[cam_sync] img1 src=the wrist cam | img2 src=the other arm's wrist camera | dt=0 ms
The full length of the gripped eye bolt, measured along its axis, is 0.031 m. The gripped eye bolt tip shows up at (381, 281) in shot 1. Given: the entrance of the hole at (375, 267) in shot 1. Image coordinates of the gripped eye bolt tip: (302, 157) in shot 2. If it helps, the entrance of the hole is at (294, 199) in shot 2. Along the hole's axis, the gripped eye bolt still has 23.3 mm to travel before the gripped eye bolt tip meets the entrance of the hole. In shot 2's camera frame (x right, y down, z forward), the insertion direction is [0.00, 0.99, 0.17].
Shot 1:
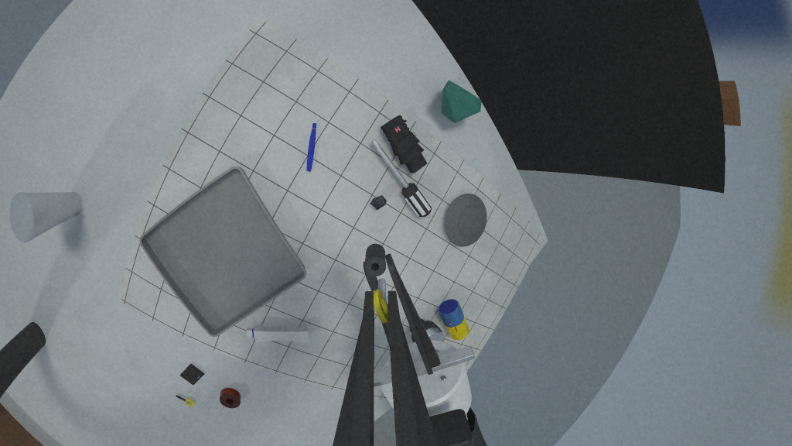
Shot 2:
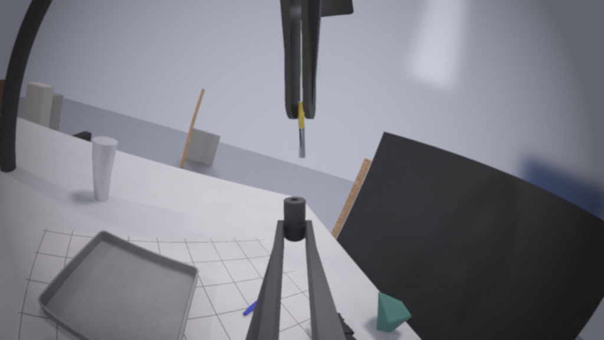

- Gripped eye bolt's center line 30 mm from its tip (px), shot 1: (380, 314)
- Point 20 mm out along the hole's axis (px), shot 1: (374, 282)
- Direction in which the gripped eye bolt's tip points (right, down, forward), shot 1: [-0.01, -0.28, 0.96]
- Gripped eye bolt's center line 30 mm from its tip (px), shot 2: (300, 102)
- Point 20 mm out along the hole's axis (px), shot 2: (294, 164)
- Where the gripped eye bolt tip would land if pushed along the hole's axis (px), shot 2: (302, 198)
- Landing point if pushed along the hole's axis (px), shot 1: (381, 262)

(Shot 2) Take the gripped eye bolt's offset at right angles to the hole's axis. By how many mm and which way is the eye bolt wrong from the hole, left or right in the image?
4.2 mm right

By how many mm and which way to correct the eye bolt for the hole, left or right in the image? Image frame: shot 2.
4.2 mm left

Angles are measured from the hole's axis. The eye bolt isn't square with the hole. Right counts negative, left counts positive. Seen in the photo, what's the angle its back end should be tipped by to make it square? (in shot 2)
-2°

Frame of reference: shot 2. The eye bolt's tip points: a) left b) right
b

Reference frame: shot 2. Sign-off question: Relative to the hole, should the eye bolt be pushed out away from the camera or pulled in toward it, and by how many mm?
In toward the camera, 1.4 mm

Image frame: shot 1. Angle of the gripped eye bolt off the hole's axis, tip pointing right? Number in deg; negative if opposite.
2
